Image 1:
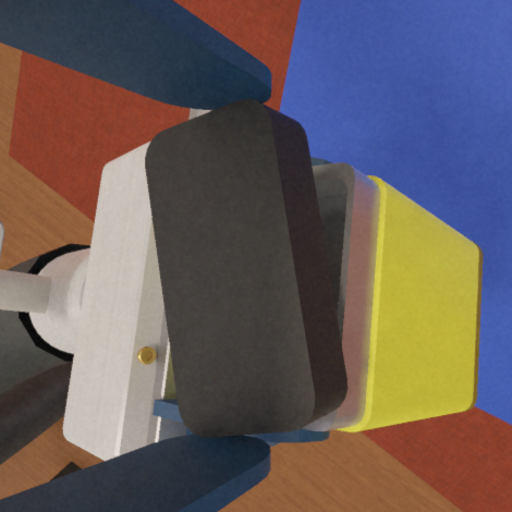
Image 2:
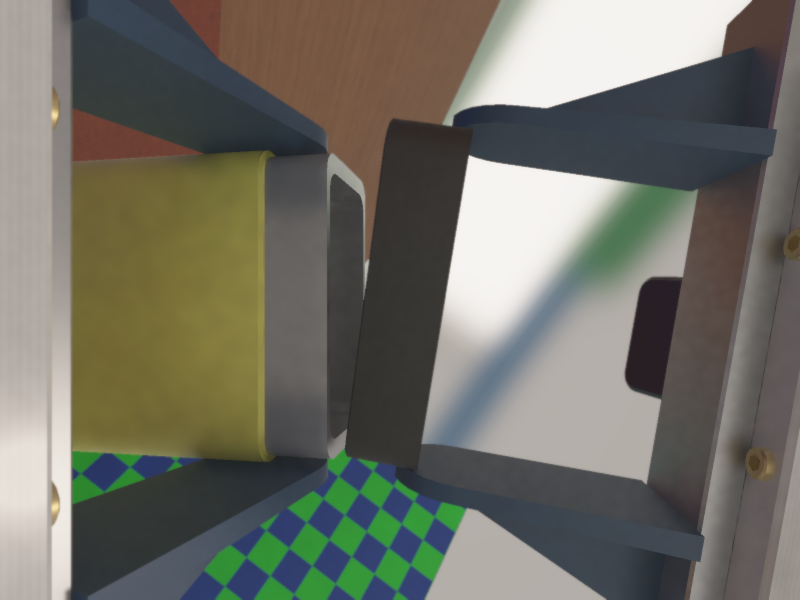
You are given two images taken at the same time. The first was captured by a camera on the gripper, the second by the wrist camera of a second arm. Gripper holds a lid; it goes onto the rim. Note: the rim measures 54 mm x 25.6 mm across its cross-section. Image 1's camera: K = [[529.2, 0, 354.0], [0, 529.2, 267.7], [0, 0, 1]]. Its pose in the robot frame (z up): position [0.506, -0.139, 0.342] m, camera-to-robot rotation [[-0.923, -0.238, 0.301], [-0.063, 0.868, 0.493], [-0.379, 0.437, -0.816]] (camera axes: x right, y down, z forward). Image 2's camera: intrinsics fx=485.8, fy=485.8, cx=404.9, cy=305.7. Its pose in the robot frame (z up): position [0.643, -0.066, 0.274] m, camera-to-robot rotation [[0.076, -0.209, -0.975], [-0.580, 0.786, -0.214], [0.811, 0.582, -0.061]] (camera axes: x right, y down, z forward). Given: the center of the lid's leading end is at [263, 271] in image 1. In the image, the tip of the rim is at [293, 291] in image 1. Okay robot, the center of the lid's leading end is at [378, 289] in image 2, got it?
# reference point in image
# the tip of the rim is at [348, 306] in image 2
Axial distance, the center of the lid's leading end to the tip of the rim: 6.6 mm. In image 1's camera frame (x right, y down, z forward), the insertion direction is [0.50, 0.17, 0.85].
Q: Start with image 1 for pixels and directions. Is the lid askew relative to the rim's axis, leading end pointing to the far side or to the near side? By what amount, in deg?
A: 7° to the far side
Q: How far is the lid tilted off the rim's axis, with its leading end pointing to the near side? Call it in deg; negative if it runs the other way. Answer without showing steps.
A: -7
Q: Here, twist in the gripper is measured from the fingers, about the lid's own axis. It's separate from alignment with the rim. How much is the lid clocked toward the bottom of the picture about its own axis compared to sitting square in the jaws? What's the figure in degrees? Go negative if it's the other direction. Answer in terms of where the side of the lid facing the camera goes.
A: -11
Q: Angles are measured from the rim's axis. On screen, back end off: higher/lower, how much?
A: Lower, 8°
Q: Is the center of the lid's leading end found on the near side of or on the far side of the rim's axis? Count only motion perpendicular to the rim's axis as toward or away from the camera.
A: far side
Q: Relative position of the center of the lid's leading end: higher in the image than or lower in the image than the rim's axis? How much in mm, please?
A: 2.6 mm higher
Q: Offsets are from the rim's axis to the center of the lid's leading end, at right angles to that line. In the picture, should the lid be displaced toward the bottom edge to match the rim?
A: Yes
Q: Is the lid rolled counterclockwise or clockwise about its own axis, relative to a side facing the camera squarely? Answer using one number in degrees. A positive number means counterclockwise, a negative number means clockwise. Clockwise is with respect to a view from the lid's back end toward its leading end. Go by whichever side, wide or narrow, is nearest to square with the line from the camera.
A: 11
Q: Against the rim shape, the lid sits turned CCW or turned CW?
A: CCW
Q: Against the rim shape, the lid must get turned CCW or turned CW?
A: CW
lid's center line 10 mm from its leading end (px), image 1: [232, 271]
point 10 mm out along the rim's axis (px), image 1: [262, 284]
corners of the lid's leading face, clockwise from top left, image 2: [387, 110], [408, 139], [372, 402], [341, 469]
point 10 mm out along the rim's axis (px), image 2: [398, 306]
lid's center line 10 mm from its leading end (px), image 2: [430, 297]
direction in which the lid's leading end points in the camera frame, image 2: [-0.98, -0.16, 0.08]
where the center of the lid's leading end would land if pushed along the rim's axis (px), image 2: [344, 289]
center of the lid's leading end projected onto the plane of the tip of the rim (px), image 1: [283, 276]
